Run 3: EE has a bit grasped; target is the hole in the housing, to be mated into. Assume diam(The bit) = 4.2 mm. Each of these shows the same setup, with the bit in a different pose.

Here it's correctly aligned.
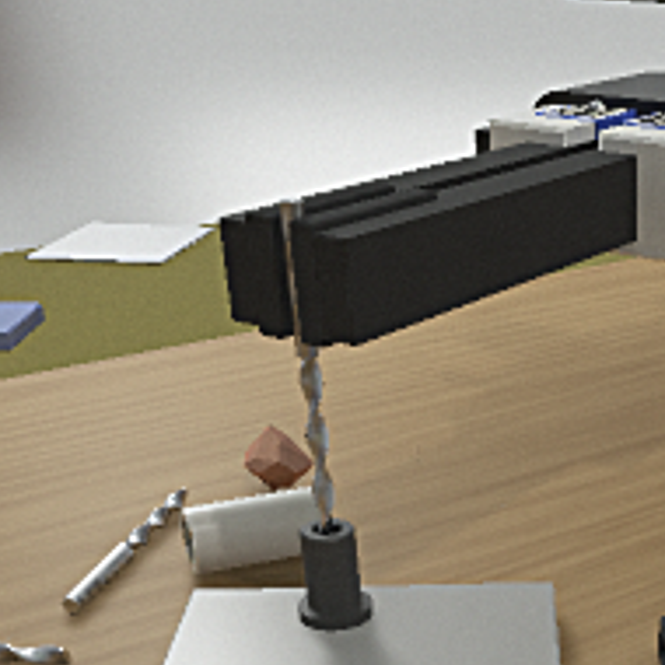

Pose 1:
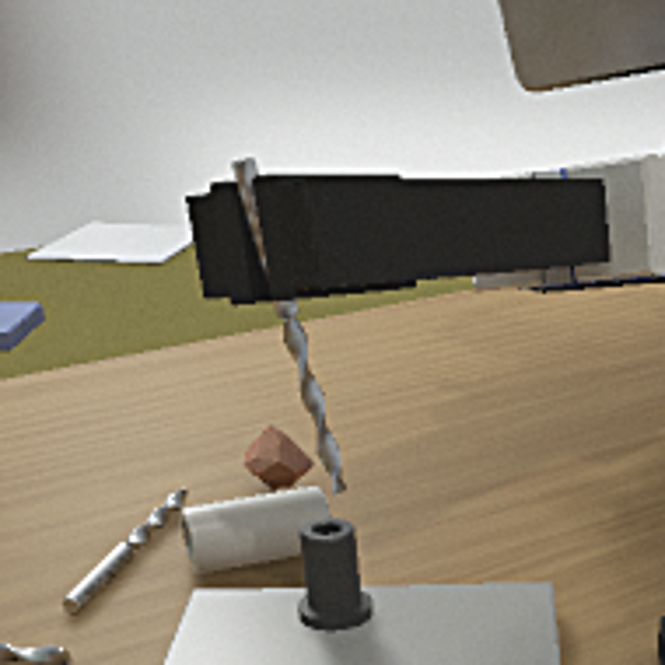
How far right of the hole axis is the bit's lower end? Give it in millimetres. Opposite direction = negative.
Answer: 3
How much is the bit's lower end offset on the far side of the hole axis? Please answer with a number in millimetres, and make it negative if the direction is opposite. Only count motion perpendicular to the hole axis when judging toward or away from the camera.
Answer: 3
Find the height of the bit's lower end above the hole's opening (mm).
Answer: 6

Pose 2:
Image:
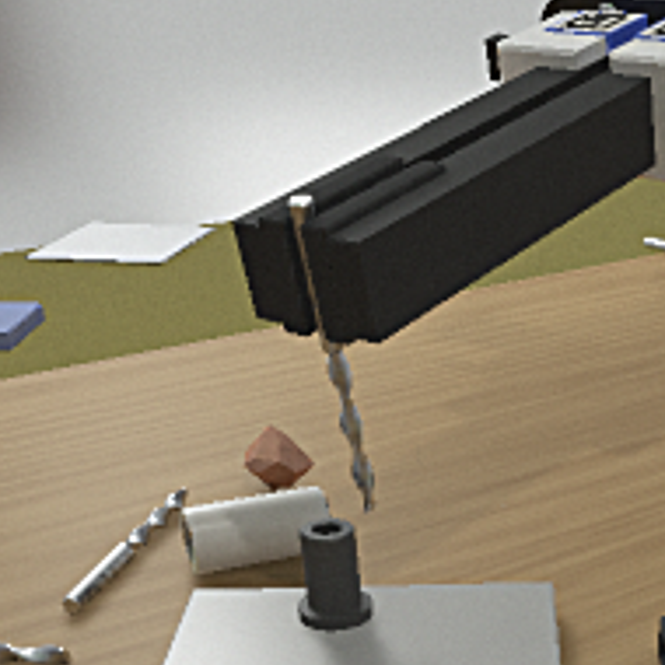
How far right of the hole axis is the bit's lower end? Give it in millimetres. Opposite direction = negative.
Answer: 9
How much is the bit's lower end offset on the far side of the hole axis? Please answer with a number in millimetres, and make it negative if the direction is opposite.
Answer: 7
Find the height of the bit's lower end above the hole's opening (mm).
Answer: 1

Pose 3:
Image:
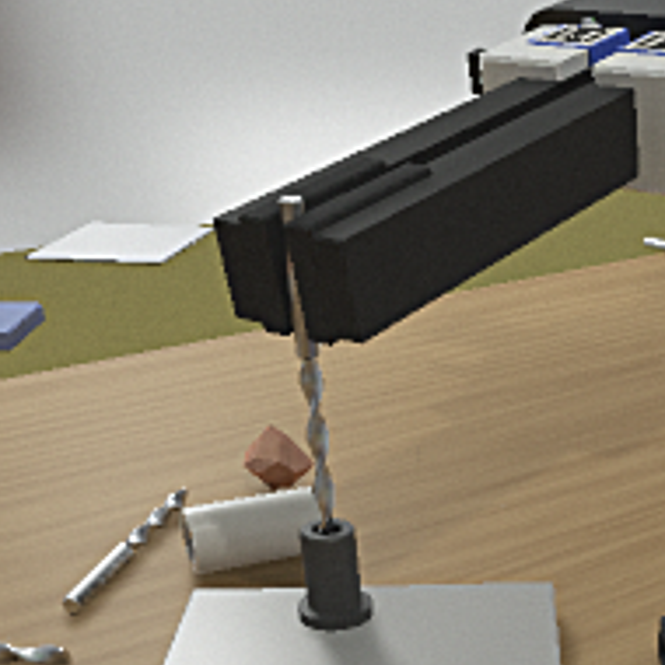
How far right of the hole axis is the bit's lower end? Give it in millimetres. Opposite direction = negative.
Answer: 0
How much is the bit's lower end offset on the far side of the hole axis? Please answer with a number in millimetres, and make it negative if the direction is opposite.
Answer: 0
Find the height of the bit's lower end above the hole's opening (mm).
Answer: 0

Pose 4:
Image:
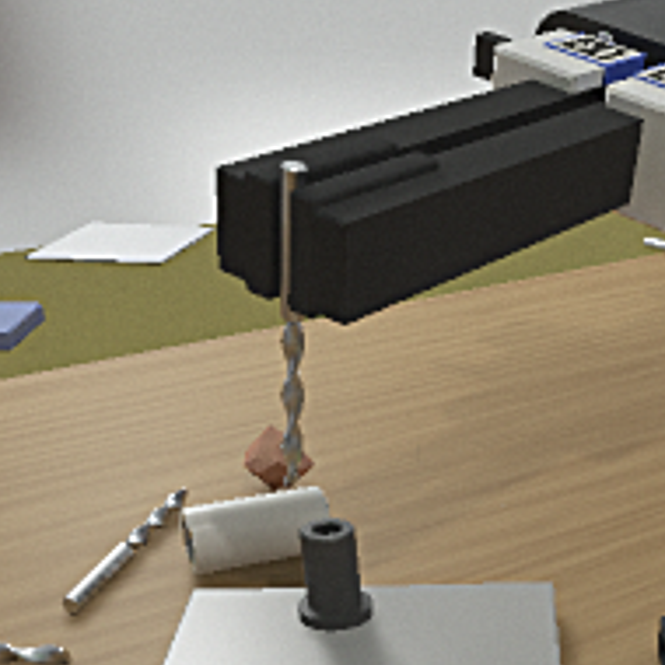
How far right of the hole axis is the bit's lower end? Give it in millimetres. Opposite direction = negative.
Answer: -6
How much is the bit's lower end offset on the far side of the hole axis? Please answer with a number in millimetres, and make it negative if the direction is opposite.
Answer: 8
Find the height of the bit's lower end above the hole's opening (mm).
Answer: 7

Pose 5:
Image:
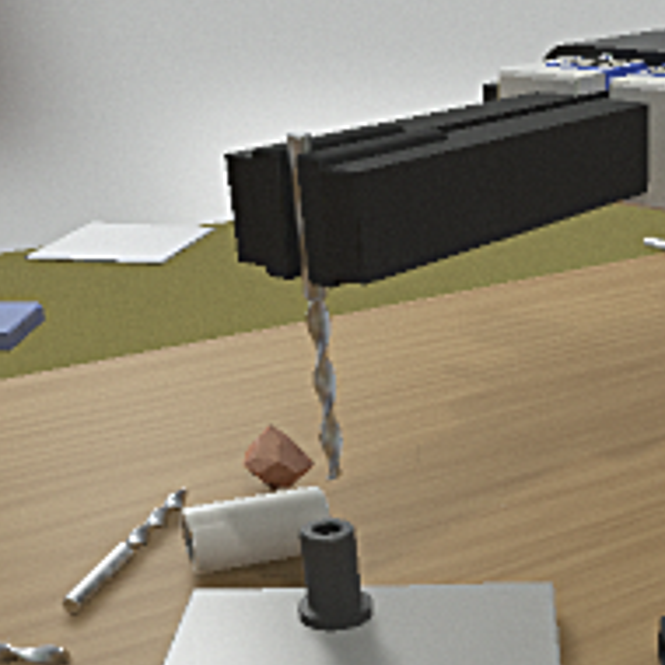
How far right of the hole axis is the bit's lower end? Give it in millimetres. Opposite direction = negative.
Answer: 2
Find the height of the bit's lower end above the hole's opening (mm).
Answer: 10

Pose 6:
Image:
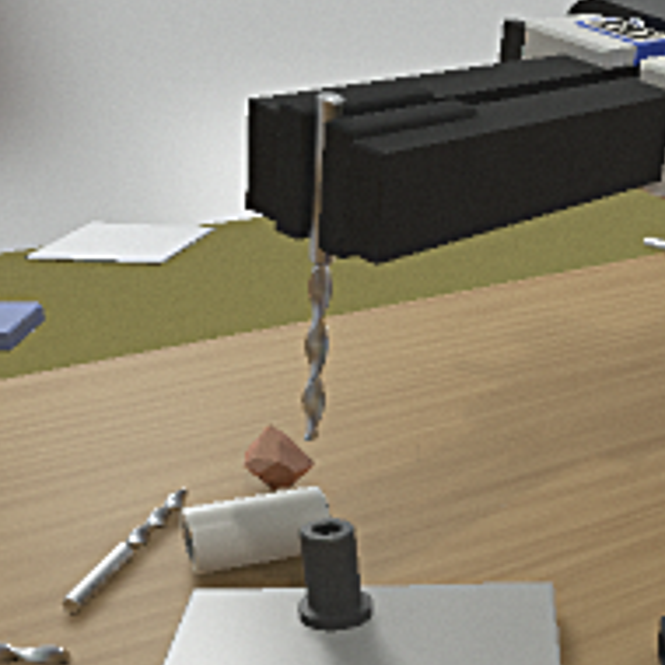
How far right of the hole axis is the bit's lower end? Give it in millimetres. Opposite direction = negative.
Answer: -1
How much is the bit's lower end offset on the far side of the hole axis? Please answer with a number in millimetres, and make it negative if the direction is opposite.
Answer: 1
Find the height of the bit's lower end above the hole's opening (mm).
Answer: 18

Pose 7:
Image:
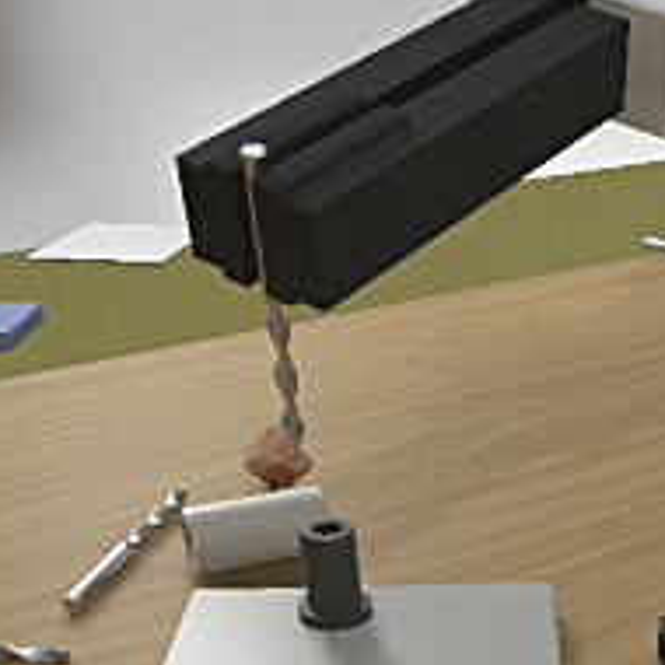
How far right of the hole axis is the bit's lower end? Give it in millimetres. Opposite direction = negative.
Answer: -4
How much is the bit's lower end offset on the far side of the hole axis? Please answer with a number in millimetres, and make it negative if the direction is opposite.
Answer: 6
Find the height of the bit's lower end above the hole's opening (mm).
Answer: 12
